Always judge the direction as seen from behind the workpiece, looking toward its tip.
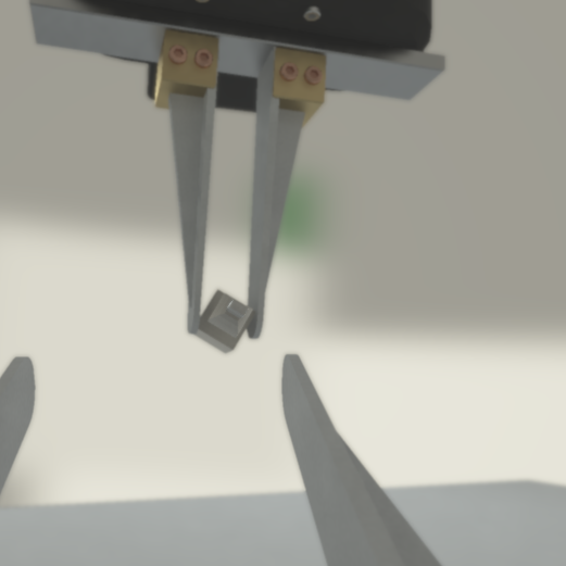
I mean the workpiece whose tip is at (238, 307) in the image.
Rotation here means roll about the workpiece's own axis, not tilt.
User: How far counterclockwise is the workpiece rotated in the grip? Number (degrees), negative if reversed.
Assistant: +27
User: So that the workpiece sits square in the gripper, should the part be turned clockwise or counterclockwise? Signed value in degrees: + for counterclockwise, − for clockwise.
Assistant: -27
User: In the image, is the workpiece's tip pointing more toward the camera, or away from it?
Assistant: toward
